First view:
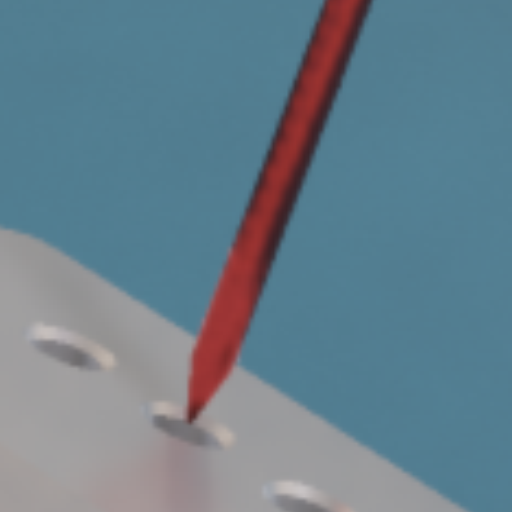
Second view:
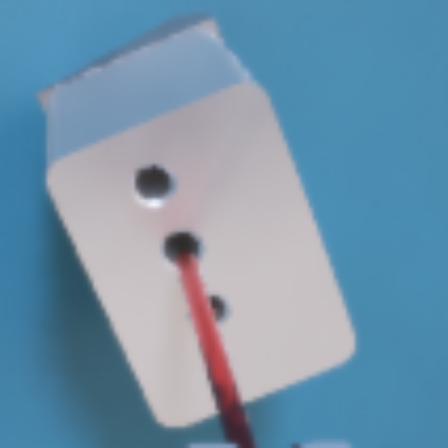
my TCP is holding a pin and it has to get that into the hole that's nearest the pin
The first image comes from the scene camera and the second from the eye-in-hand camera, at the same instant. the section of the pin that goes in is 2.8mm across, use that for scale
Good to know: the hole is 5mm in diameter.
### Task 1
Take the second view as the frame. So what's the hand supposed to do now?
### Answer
It's lined up and straight, so slide it straight in.
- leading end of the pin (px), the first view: (188, 423)
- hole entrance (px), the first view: (188, 425)
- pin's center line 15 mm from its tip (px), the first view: (269, 208)
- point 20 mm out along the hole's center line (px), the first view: (296, 138)
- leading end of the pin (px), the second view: (182, 250)
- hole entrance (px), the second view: (182, 250)
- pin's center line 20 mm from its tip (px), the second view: (201, 312)
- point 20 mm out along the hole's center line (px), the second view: (201, 312)
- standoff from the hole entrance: 0.2 mm
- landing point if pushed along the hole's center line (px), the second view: (182, 250)
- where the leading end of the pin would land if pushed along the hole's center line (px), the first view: (188, 425)
